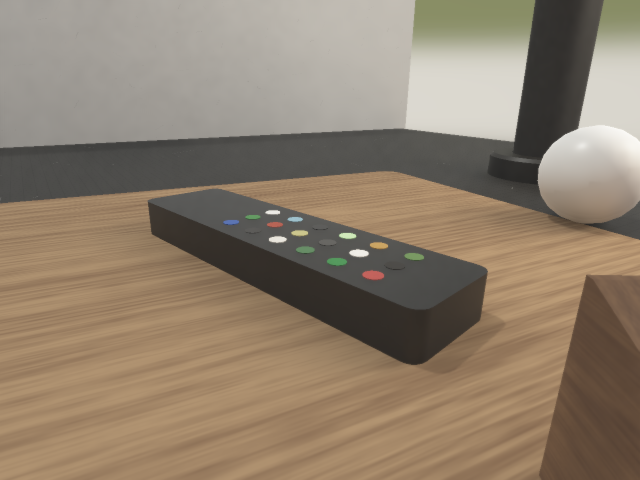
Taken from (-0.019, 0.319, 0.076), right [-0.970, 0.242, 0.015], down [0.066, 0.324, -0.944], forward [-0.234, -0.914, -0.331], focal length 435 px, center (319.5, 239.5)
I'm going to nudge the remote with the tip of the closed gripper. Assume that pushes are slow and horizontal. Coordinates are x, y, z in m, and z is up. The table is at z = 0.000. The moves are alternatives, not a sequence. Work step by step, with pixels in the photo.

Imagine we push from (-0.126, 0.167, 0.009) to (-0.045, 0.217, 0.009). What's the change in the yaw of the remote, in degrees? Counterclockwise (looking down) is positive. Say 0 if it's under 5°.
Center of mass: (281, 246)
Path: (474, 255) to (315, 340)
Looking along the push, its line passes 0.064 m left of the center of mass.
Pushing on the left turns it clockwise.
Answer: -35

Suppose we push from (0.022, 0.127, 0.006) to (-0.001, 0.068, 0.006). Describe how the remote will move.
Center of mass: (281, 246)
Path: (118, 253) to (179, 214)
Looking along the push, its line passes 0.069 m left of the center of mass.
Pushing on the left turns it clockwise.
Answer: It slides, and turns clockwise by about 10° (seen from above).

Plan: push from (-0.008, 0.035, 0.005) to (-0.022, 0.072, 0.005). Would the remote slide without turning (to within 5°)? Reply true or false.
Center of mass: (281, 246)
Path: (194, 202) to (218, 216)
The line of the push goes through the center of mass.
That leaves almost no lever to turn it.
Answer: true

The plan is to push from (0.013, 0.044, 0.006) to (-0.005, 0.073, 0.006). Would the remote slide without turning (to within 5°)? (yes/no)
Center of mass: (281, 246)
Path: (158, 204) to (187, 215)
The line of the push goes through the center of mass.
That leaves almost no lever to turn it.
Answer: yes

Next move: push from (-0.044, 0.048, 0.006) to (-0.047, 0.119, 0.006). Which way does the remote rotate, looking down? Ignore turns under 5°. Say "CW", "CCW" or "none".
Center of mass: (281, 246)
Path: (253, 202) to (273, 237)
The line of the push goes through the center of mass.
The fingertip meets that side 61° from head-on, so it slides along it, and the force ends up right of the center of mass.
That turns it counterclockwise.
Answer: CCW
